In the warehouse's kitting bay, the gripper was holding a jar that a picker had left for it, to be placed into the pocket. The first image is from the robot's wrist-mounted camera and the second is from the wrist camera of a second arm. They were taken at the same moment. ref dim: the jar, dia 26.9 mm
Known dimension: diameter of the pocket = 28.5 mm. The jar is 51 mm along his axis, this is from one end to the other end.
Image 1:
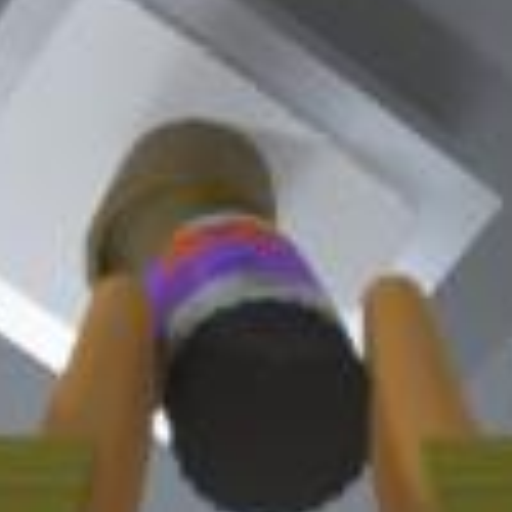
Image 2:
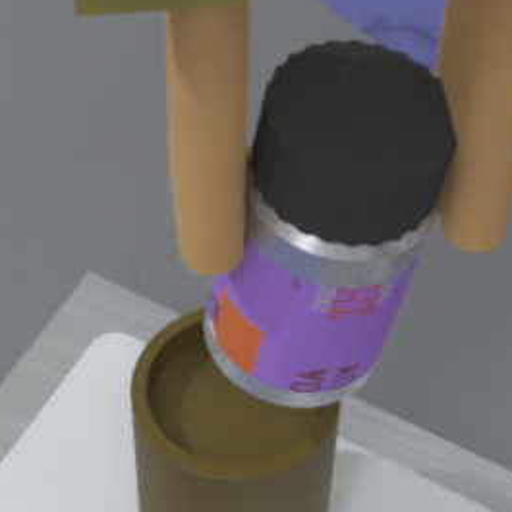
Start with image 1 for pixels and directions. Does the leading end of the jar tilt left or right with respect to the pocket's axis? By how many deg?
Left, 8°

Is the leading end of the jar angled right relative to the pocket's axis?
No
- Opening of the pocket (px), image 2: [235, 387]
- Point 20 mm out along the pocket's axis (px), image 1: [171, 303]
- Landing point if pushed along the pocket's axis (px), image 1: [227, 266]
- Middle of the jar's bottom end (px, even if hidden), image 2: [289, 340]
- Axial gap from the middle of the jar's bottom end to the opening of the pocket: 13 mm
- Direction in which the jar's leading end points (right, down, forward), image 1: [-0.15, -0.30, 0.94]
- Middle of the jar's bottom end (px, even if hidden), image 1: [225, 290]
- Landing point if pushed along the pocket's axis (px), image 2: [286, 385]
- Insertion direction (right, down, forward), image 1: [0.00, -0.30, 0.95]
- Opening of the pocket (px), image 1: [180, 263]
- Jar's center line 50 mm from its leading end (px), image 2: [362, 115]
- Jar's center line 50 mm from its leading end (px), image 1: [275, 427]

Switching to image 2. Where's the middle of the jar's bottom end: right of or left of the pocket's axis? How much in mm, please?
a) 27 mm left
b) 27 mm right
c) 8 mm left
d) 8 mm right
d

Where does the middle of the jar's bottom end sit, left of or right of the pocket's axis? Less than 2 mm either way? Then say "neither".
Right

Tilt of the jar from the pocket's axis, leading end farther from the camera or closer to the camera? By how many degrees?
Closer, 1°

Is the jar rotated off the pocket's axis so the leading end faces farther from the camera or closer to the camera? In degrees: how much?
Closer, 1°
